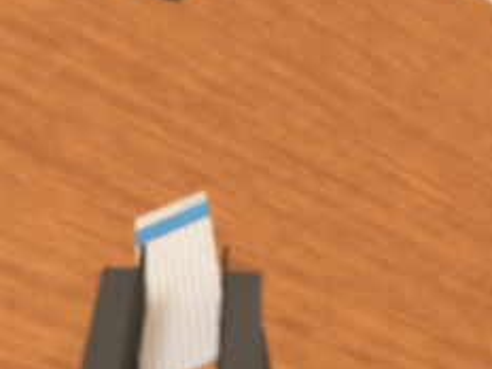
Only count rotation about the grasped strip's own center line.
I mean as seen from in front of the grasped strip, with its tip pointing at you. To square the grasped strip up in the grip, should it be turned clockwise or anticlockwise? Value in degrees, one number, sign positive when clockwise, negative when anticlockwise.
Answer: -24.9
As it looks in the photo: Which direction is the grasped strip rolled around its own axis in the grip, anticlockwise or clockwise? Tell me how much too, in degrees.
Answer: 24.9° anticlockwise
